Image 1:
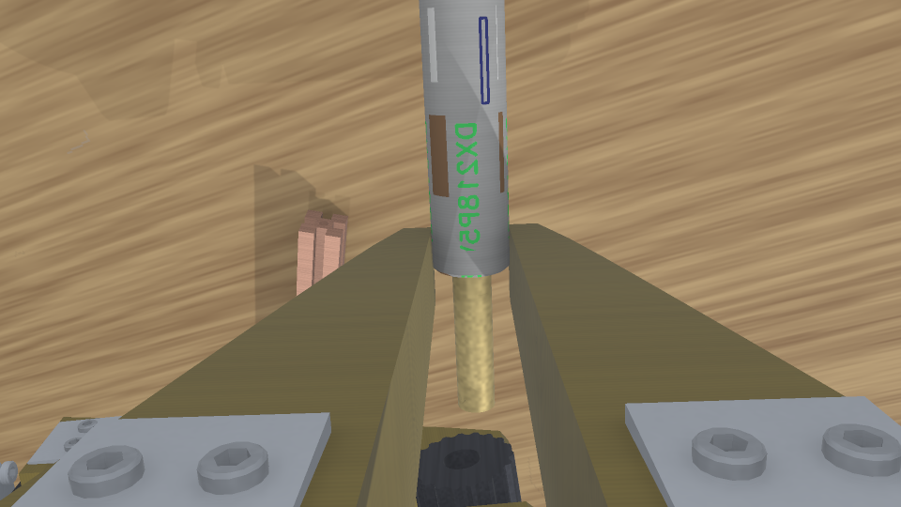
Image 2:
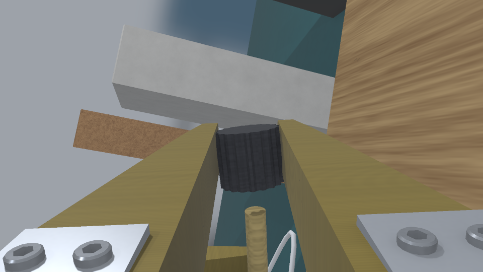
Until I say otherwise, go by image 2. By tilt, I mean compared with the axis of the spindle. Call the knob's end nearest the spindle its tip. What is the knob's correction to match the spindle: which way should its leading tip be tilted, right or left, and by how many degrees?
Left, 3 degrees

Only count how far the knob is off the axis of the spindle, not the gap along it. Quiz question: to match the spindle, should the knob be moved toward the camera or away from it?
Away from it

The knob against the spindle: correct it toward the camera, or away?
away

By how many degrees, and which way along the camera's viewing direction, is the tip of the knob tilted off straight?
6° toward the camera

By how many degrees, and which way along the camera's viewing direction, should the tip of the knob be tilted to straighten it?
6° away from the camera

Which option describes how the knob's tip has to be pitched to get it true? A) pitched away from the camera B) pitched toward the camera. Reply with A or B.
A
